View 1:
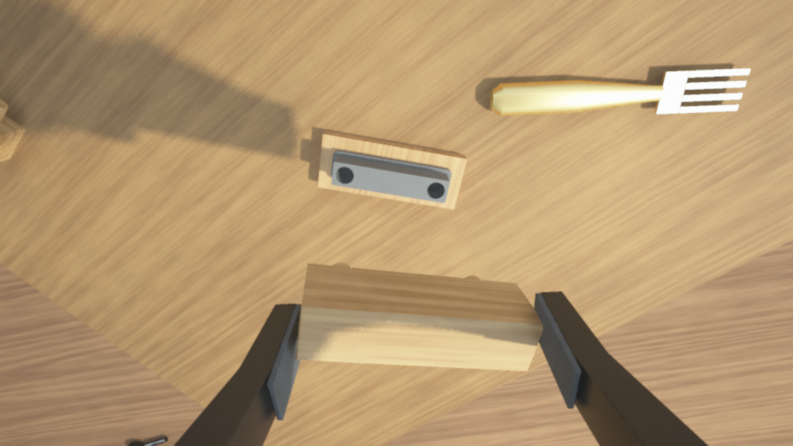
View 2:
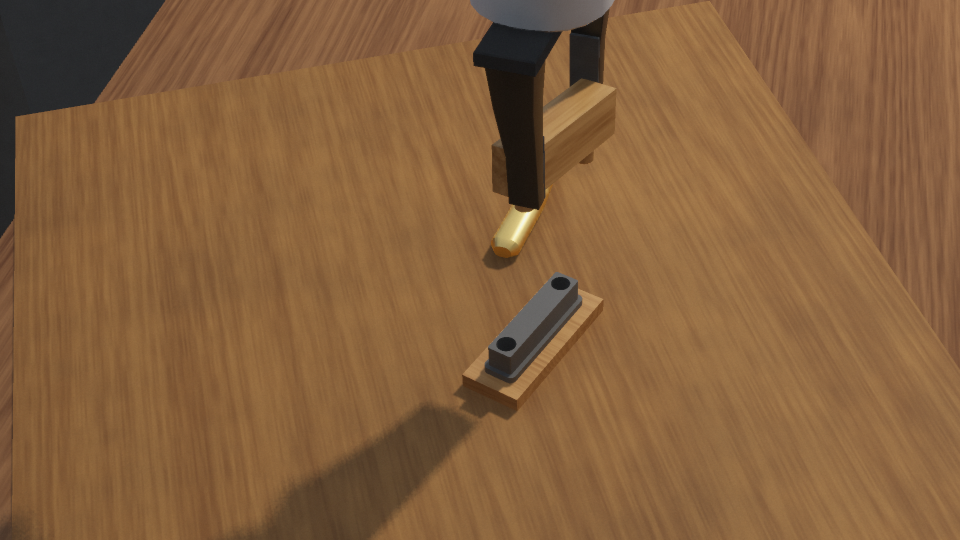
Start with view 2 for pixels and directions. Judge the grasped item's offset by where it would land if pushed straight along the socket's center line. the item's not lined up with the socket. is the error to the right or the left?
to the right
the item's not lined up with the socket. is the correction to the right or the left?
to the left
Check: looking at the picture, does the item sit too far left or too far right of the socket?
Too far right
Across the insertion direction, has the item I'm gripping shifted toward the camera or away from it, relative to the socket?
It has shifted away from the camera.
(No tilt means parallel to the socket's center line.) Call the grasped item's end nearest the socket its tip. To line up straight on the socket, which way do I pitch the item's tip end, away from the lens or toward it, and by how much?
Away from the lens, 7°
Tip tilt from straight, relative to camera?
7° toward the camera.
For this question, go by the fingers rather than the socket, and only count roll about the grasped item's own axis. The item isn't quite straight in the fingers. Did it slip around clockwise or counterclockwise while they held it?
It slipped around clockwise, 14 degrees.
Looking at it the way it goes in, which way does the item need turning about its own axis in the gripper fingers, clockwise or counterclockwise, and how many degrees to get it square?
14° counterclockwise
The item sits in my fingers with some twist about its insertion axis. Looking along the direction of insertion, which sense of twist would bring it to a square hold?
Counterclockwise
